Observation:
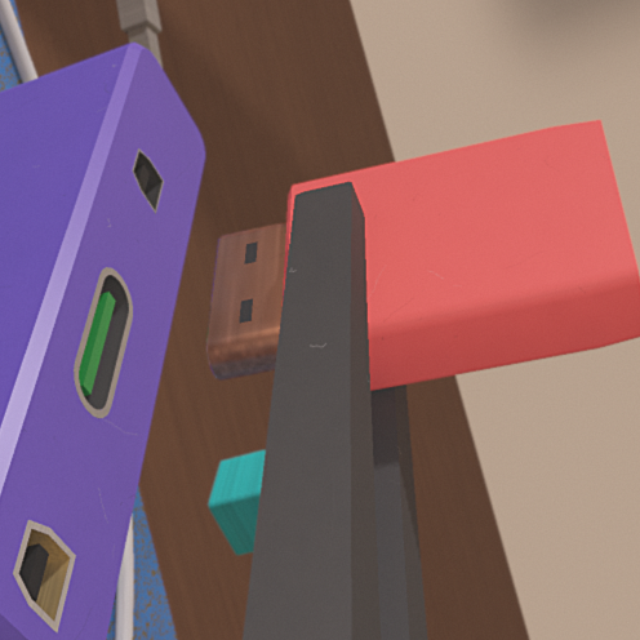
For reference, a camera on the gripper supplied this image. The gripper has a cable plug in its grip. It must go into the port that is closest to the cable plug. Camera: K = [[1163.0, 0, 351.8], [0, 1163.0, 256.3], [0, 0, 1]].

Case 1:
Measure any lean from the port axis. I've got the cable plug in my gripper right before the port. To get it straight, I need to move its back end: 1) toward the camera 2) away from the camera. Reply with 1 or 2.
1

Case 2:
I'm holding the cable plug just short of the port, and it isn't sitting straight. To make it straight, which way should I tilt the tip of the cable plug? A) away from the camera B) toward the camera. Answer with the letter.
A

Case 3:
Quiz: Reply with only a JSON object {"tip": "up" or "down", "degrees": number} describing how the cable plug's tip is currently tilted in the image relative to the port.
{"tip": "up", "degrees": 5}

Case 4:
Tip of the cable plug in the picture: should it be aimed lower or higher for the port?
lower

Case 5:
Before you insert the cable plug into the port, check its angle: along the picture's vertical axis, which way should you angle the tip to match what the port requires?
Down

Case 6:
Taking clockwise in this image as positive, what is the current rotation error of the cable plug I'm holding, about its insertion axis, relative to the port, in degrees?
-4°

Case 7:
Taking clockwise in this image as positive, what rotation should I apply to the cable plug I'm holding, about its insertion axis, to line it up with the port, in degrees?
+4°

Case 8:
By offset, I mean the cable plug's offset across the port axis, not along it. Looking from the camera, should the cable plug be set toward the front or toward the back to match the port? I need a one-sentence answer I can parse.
It should be set toward the back.

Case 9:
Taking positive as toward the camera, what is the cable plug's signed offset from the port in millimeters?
+7 mm

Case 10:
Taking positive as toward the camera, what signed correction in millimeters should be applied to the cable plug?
-7 mm
